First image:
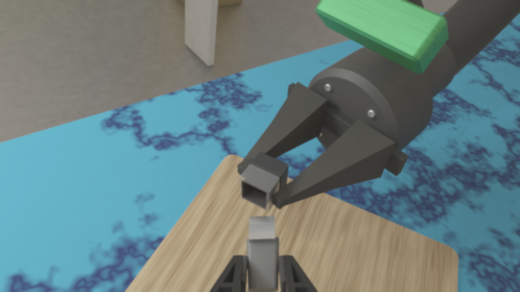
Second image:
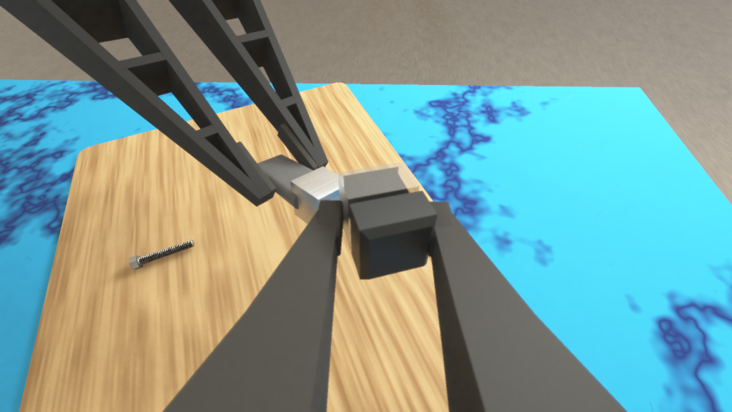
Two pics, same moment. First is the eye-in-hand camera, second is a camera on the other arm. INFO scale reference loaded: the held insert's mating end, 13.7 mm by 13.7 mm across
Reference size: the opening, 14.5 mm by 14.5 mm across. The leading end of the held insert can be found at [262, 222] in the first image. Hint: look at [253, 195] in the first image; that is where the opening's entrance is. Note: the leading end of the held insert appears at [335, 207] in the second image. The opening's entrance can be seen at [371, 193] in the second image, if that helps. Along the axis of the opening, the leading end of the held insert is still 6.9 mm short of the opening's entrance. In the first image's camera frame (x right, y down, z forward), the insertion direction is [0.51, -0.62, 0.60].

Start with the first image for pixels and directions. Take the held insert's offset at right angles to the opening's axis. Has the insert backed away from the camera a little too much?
Yes
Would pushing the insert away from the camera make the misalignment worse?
Yes
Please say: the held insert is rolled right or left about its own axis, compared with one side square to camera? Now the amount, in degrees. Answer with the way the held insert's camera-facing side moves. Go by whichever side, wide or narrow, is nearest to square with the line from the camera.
4° left
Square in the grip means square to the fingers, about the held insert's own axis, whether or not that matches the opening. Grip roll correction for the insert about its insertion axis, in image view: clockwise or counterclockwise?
clockwise
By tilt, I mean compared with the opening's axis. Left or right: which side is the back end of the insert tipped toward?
Right
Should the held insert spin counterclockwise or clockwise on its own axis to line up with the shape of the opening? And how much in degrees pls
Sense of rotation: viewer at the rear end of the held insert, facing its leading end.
5° clockwise
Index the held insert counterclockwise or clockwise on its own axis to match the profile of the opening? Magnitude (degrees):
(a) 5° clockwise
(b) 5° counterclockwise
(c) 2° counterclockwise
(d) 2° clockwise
a
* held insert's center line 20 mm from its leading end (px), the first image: [262, 256]
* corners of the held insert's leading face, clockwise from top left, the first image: [249, 216], [274, 215], [275, 227], [252, 228]
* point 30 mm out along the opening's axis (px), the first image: [223, 237]
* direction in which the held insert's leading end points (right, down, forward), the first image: [0.00, -0.76, 0.65]
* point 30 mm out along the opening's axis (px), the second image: [347, 140]
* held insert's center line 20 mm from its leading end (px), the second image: [296, 182]
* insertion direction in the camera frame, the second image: [0.29, 0.66, -0.69]
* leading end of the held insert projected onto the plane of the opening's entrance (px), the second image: [339, 222]
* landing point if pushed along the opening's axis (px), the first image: [268, 212]
